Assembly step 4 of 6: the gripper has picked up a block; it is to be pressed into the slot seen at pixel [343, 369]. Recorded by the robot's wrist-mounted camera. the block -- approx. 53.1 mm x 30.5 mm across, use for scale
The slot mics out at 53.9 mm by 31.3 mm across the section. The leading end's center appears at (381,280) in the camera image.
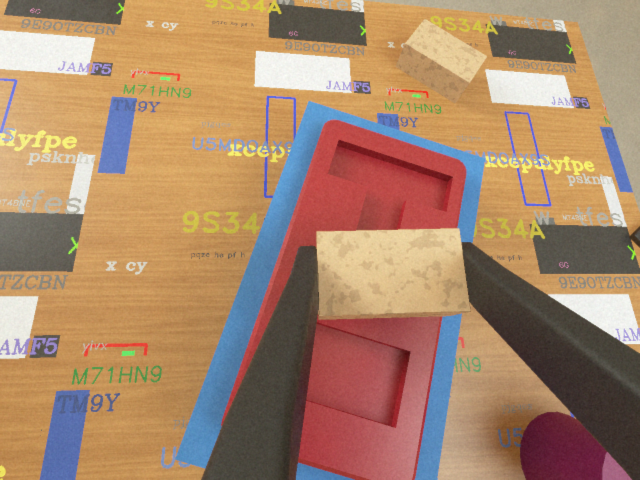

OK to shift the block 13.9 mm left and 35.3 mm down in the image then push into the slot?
No. Tilt the block's back end 7 degrees right and 2 degrees up in the image, pivoting on its leading end. Roll it 18 degrees clockwise, as seen from its back end. Then make that move, and slide it straight in.
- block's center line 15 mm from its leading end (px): (387,273)
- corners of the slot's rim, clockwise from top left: (293,314), (410,351), (396,428), (269,389)
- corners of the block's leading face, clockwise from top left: (316,246), (440,243), (449,316), (318,319)
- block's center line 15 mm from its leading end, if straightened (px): (392,272)
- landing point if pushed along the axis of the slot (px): (371,287)
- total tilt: 7 degrees
